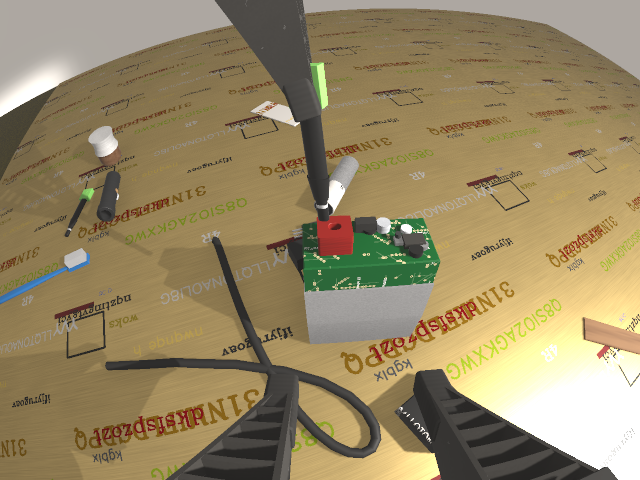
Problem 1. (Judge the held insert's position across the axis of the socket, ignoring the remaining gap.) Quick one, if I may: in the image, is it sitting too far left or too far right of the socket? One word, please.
left
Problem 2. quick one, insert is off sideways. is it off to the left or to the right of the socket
to the left
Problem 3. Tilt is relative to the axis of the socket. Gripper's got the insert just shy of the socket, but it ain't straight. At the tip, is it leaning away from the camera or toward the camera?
Toward
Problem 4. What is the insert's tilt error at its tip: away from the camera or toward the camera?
The tip is off by 4° toward the camera.
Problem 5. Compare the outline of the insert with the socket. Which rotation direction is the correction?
Counterclockwise
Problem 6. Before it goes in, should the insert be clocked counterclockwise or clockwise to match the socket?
counterclockwise
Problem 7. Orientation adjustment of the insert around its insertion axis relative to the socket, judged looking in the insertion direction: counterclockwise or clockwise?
counterclockwise
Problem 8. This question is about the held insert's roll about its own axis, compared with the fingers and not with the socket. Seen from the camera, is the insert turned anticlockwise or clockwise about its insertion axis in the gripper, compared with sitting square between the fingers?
Clockwise
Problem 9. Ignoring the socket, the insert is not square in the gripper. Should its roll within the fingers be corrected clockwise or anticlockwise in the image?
Anticlockwise
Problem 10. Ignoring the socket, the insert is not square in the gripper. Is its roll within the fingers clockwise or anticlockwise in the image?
Clockwise
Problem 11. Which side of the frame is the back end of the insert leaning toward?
Left
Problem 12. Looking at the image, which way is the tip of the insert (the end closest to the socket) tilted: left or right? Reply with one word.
right
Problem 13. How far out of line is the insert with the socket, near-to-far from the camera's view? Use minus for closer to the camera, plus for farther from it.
-3.9 mm
